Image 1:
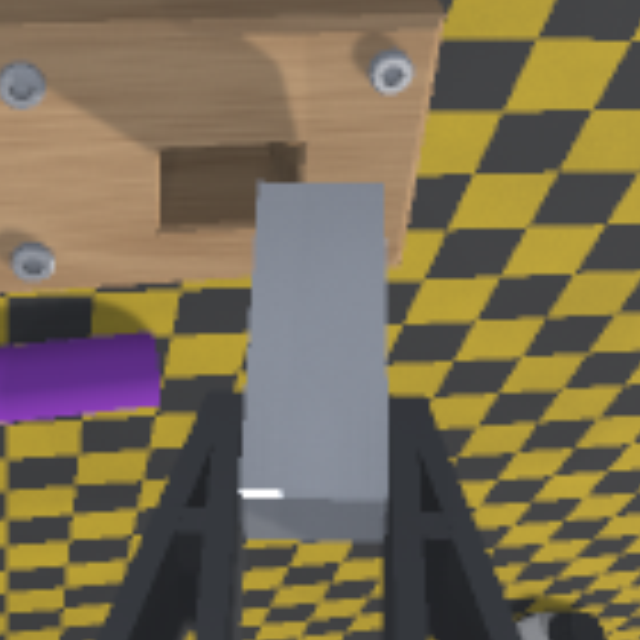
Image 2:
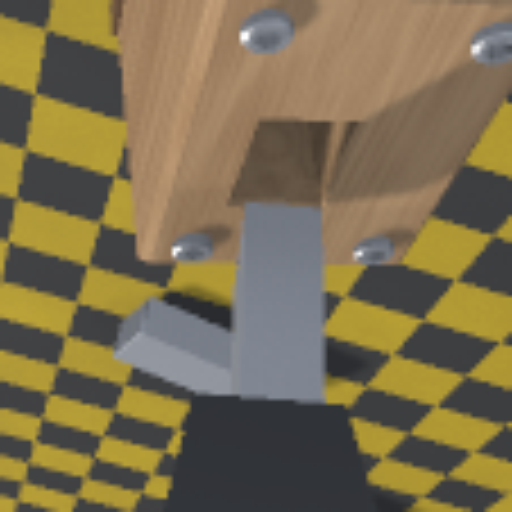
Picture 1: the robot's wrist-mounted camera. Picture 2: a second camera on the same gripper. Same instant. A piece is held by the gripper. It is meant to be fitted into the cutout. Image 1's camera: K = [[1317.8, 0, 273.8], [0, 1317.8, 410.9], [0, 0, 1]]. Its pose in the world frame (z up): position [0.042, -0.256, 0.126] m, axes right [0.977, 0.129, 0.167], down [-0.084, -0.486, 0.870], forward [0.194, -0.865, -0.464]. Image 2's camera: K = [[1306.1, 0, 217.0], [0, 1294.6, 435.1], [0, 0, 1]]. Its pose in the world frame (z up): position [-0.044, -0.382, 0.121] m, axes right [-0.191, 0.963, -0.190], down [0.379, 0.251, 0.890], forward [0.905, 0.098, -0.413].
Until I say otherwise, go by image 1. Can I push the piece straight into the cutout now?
Not yet. Tilt the piece's back end 15° right and 5° to the near side, pivoting on its tip. Twist it 6° clockwise, as seen from its back end. Shift the piece 9 mm left and 3 mm to the near side. Then guide it straight in.
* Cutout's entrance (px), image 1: (230, 188)
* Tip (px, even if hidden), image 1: (320, 207)
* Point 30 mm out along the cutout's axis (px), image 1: (286, 376)
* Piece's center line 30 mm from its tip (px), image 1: (315, 437)
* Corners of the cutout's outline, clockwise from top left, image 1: (161, 152), (301, 146), (293, 221), (160, 229)
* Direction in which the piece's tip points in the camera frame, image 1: [0.04, -0.81, 0.59]
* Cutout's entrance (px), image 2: (293, 166)
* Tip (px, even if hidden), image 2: (276, 246)
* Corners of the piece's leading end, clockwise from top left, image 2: (249, 202), (317, 208), (301, 286), (238, 281)
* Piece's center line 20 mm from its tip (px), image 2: (274, 389)
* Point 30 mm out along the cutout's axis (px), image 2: (330, 431)
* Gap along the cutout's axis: 4 mm
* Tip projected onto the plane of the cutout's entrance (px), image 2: (272, 213)
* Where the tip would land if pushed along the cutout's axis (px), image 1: (312, 185)
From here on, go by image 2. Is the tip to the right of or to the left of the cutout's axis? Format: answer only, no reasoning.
Left
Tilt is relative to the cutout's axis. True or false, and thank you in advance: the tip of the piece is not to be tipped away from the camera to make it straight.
True
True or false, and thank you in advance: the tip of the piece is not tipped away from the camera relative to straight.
False
